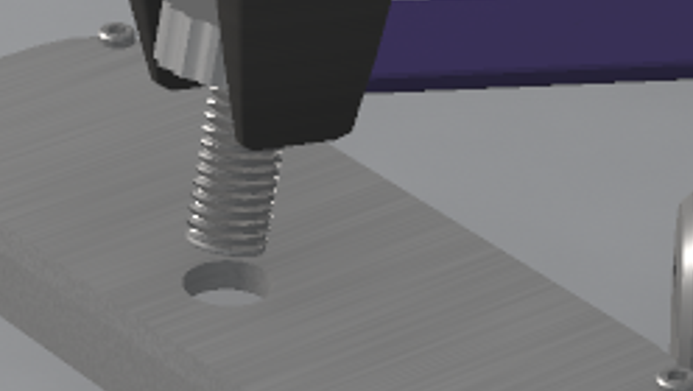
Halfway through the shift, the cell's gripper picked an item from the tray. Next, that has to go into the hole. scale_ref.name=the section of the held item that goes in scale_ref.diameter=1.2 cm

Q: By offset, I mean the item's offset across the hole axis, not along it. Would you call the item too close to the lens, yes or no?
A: No
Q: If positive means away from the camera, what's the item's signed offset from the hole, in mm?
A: +2 mm
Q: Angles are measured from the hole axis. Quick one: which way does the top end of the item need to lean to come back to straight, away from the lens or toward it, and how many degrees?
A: Toward the lens, 14°
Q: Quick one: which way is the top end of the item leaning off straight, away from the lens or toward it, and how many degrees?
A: Away from the lens, 14°
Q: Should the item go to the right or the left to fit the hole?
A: It should go to the right.
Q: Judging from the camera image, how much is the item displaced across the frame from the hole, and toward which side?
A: 1 mm toward the left
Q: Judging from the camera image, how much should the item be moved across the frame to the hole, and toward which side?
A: 1 mm toward the right
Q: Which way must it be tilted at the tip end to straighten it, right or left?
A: right
